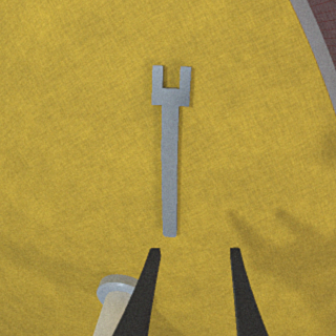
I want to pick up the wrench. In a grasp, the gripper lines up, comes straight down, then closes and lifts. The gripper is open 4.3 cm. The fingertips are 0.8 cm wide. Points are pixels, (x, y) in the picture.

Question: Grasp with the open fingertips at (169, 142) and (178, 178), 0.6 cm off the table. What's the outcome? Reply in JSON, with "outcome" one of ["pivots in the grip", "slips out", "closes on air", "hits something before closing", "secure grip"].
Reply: {"outcome": "hits something before closing"}
